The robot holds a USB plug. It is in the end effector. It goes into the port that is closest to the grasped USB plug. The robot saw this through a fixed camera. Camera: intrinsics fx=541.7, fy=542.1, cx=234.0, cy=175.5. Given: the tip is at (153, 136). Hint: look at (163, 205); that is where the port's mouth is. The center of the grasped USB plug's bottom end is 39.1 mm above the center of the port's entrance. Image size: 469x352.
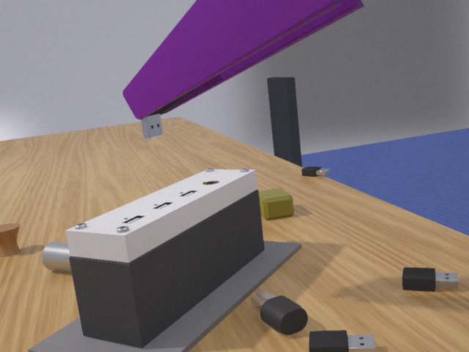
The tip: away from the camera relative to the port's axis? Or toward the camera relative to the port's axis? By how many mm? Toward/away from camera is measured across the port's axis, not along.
Can't tell exactly from this view: somewhere between 2.0 mm toward and 8.0 mm away. A closer look or another angle would help.
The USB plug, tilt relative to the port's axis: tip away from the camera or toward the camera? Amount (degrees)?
0°
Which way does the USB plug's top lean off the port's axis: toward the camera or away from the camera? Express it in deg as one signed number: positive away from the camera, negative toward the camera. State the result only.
0
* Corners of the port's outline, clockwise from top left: (152, 208), (166, 202), (173, 202), (160, 208)
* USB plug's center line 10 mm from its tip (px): (150, 118)
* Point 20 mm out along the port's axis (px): (158, 170)
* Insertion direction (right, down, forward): [0.11, 0.97, 0.21]
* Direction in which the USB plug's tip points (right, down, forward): [0.11, 0.97, 0.21]
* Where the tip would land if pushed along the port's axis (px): (163, 205)
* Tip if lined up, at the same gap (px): (153, 136)
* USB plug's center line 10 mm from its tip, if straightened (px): (150, 118)
